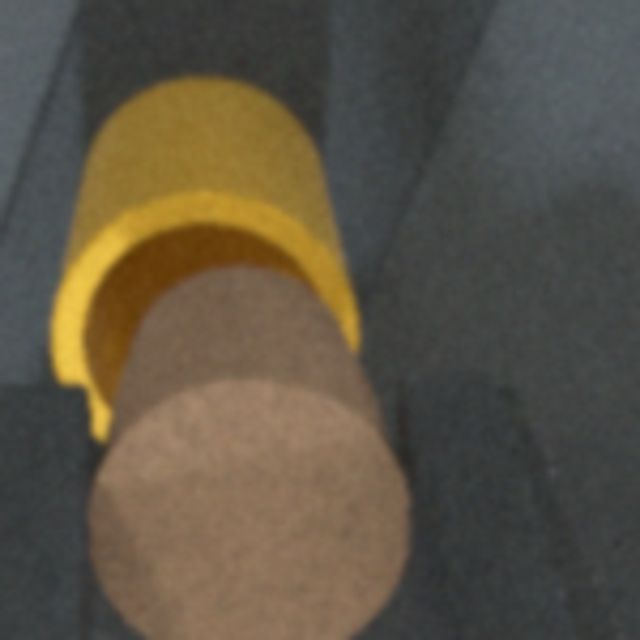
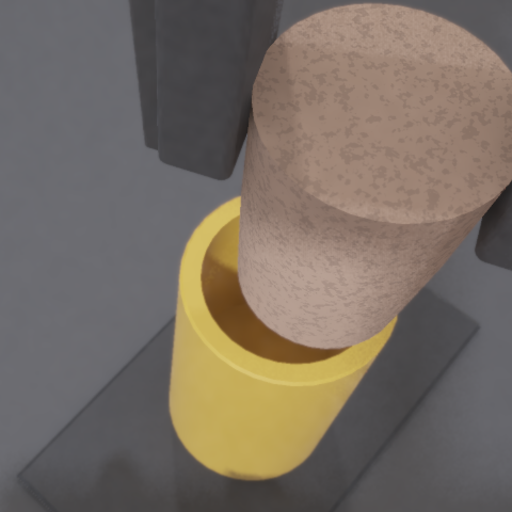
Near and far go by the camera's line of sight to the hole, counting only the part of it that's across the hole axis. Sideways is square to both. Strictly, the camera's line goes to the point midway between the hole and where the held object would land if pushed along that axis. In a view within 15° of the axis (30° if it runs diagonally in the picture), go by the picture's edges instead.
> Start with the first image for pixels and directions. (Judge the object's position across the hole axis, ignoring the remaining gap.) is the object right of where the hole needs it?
yes
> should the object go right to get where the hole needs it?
no
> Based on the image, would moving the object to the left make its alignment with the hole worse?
No
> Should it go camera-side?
Yes.
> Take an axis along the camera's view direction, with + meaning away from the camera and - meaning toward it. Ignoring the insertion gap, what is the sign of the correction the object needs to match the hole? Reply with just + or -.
-
